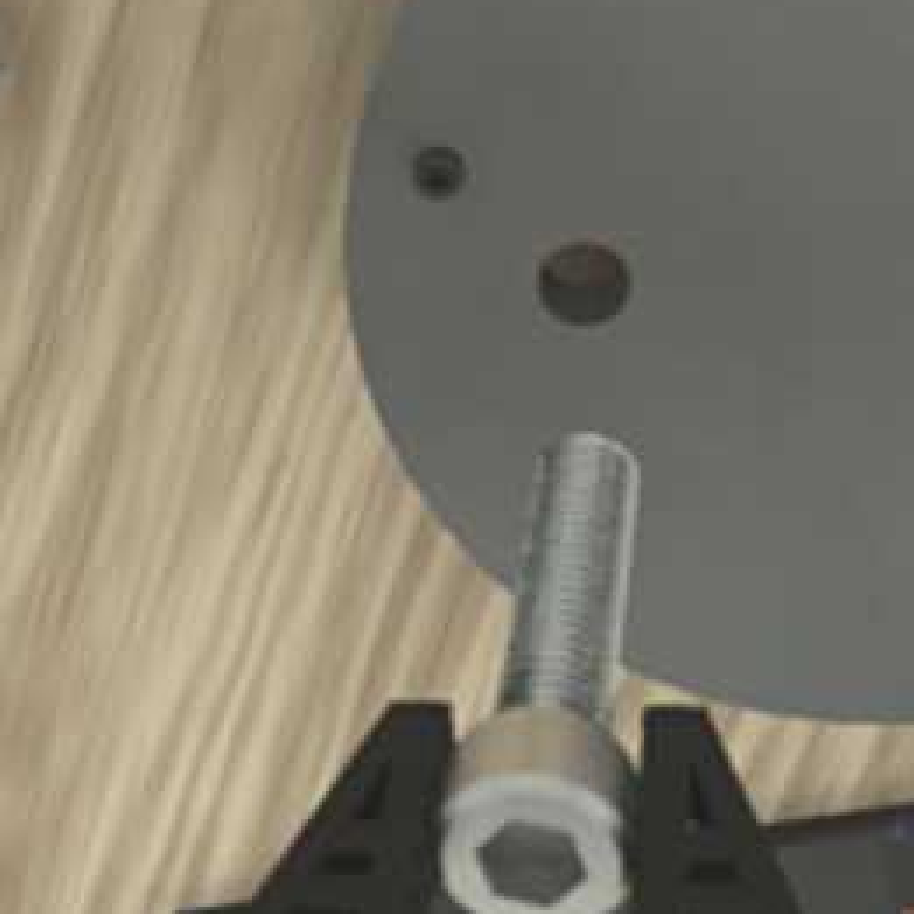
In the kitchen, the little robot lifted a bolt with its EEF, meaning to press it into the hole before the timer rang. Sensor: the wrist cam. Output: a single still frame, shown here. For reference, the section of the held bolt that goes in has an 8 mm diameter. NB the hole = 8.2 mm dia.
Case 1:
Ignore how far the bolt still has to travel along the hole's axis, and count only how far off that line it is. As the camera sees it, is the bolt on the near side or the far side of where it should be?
the far side

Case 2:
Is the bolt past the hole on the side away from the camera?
Yes

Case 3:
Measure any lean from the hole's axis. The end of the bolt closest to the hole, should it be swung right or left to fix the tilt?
It should be swung left.
